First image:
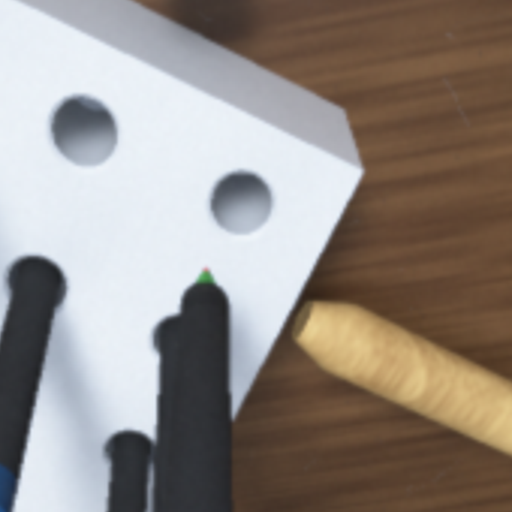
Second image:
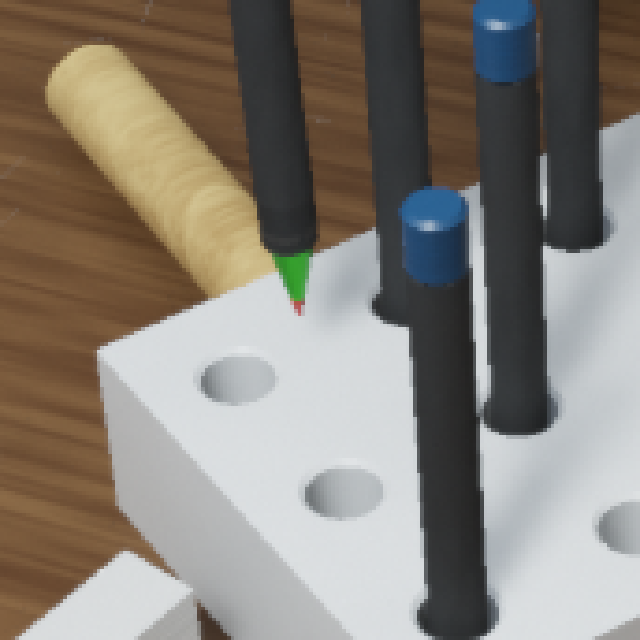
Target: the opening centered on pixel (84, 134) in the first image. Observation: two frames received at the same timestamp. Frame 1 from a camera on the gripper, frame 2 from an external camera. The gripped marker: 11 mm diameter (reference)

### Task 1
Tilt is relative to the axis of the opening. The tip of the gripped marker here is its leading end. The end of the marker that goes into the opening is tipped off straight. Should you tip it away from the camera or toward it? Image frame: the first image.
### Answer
toward
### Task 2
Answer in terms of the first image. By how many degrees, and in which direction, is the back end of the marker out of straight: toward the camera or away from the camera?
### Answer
4°, toward the camera
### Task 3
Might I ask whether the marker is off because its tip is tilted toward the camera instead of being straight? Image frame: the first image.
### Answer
No
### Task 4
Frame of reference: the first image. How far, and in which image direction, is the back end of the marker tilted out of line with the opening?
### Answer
2° to the left
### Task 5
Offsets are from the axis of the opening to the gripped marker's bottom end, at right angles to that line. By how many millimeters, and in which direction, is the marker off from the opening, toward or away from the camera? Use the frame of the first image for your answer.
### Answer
21.3 mm away from the camera
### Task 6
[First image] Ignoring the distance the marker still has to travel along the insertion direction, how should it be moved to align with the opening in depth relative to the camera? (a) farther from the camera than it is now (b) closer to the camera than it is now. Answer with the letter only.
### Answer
b
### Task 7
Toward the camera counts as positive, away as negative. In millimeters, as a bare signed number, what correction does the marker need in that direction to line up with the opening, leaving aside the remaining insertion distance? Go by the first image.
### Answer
21.3
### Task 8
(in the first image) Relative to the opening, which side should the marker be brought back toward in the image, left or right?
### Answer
Left
